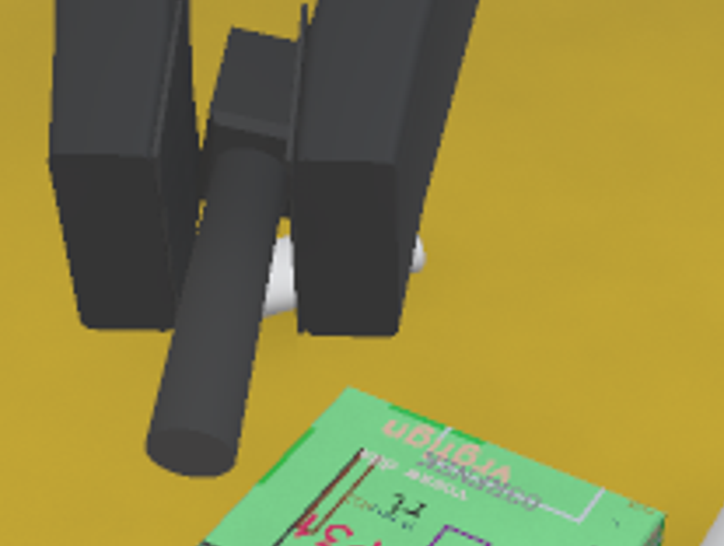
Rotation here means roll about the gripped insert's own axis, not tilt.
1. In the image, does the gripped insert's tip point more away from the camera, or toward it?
Toward
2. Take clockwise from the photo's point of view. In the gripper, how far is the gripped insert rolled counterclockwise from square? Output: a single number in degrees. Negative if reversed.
-11.9
